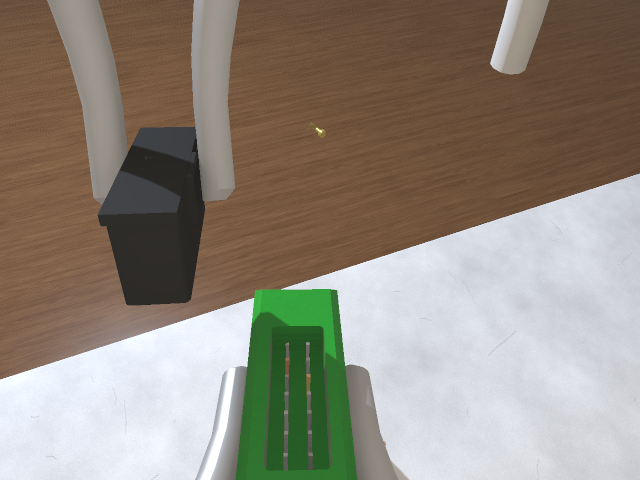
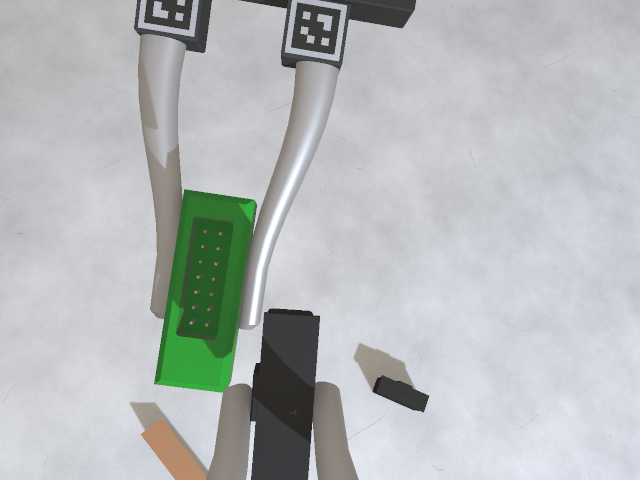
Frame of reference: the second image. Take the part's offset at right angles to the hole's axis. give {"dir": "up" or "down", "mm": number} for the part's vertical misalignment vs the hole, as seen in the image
{"dir": "down", "mm": 23}
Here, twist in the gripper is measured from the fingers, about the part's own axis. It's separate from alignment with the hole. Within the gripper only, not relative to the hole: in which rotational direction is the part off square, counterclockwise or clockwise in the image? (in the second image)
Clockwise
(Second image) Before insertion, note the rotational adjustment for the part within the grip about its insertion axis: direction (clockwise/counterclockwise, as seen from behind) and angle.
Counterclockwise, 5°
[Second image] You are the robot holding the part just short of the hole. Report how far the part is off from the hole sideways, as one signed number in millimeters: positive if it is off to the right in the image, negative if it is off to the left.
+22 mm
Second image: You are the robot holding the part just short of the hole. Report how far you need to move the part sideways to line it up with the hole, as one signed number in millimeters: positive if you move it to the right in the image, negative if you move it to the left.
-22 mm
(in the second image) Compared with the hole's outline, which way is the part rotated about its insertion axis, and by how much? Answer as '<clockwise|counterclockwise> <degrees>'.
counterclockwise 4
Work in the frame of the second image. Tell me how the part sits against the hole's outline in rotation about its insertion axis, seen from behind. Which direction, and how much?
Counterclockwise, 4 degrees
